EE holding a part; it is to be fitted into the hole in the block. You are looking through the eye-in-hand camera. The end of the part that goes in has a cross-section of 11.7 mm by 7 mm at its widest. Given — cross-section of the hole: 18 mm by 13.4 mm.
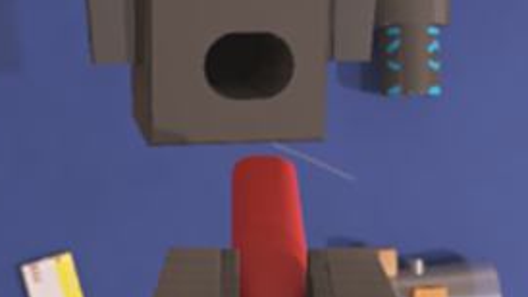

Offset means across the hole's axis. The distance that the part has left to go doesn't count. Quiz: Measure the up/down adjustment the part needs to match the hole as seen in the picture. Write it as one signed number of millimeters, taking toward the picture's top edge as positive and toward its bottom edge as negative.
+17 mm
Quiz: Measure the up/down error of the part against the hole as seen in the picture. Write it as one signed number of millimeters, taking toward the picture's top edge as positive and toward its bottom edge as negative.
-17 mm
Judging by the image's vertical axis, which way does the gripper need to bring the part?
Up
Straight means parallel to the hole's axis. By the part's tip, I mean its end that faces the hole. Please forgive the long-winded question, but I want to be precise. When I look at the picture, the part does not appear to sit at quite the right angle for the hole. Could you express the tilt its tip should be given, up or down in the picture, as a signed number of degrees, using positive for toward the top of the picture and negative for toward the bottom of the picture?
-12°
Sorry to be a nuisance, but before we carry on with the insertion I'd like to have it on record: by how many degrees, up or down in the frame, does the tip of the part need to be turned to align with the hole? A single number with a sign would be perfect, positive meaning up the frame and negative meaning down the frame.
-12°
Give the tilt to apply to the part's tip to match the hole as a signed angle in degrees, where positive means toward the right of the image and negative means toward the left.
-10°
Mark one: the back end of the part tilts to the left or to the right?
left
